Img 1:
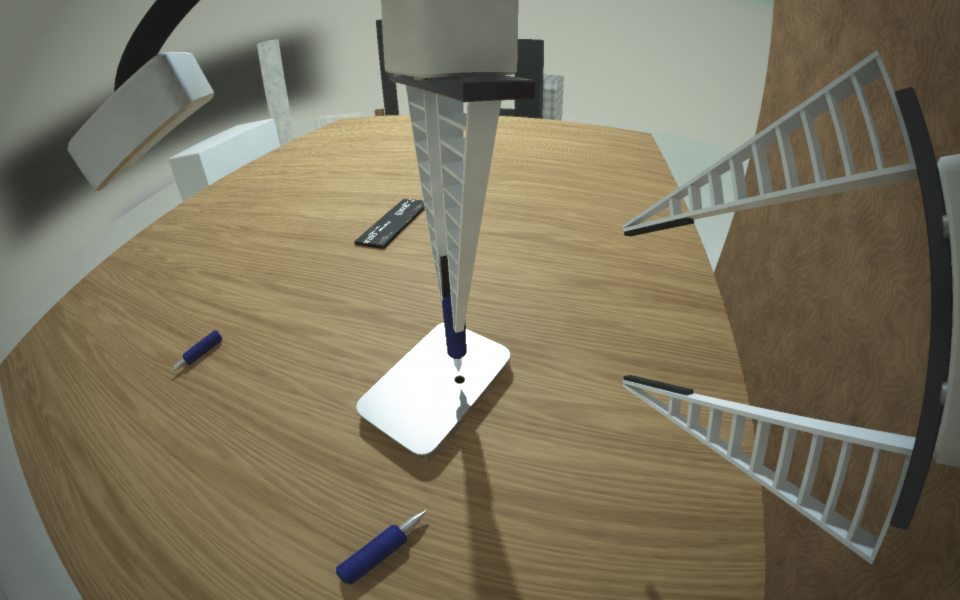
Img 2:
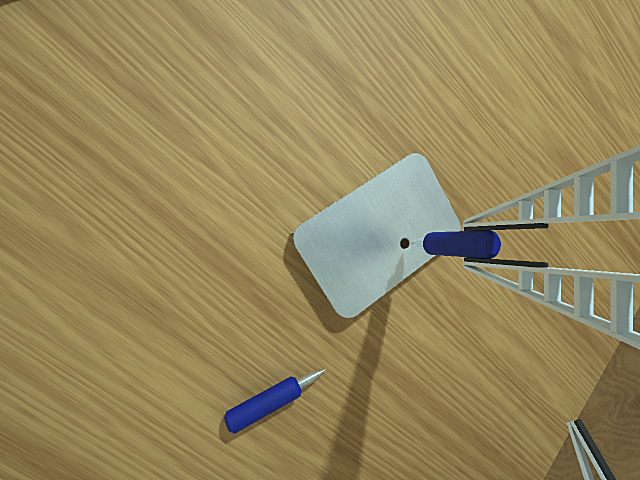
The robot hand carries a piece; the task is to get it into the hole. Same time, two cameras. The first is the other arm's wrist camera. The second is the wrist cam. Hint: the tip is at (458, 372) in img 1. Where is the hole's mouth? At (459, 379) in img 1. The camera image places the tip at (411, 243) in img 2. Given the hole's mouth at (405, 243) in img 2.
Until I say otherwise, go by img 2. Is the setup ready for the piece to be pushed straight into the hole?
Yes. It's lined up and straight, so slide it straight in.
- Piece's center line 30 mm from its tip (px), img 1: (456, 339)
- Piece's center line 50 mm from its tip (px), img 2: (475, 244)
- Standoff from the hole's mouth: 7 mm
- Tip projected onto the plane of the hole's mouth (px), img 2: (405, 243)
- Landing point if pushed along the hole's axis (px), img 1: (459, 379)
